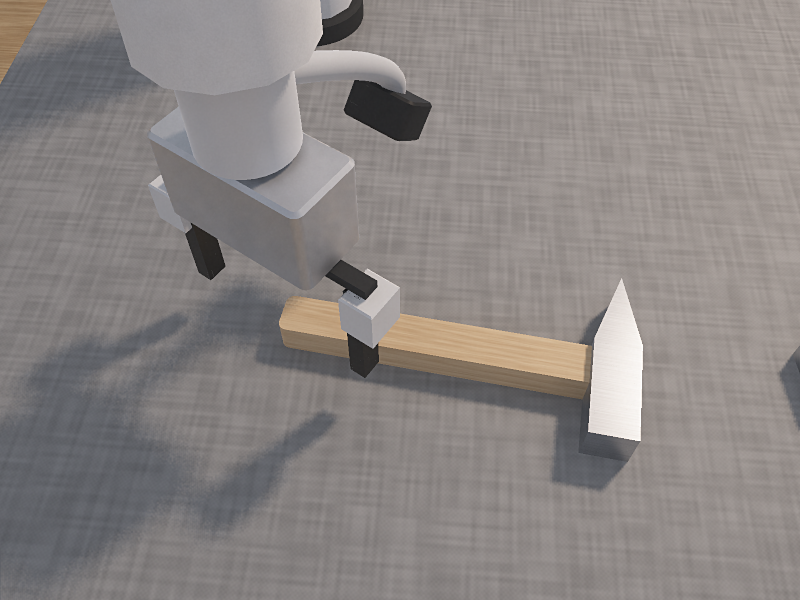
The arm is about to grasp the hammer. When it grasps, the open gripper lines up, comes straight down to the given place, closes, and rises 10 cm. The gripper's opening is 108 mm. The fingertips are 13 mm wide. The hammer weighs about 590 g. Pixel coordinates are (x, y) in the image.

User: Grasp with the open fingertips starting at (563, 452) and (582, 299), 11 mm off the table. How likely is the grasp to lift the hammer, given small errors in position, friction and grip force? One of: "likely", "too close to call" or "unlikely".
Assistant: likely
